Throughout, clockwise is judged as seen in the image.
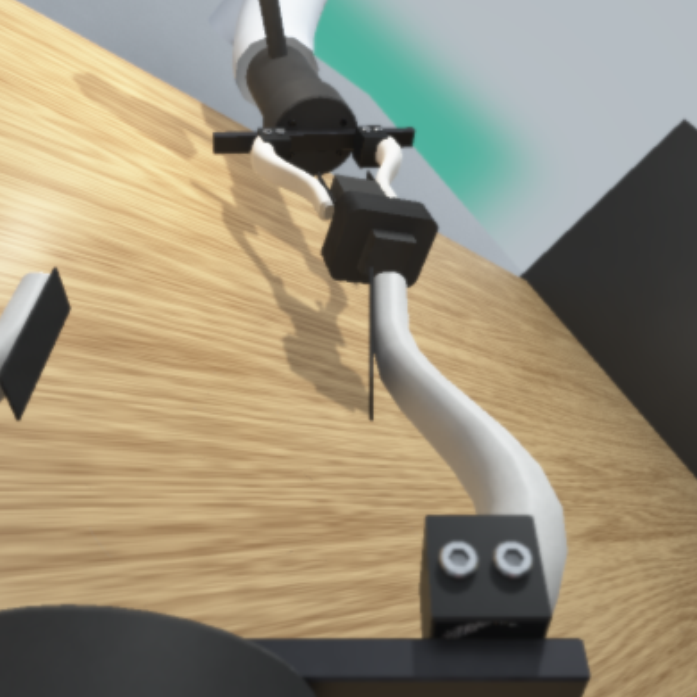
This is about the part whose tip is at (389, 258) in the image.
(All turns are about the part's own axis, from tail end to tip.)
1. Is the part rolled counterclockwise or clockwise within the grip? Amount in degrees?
12.0 degrees clockwise

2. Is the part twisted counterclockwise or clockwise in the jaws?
clockwise
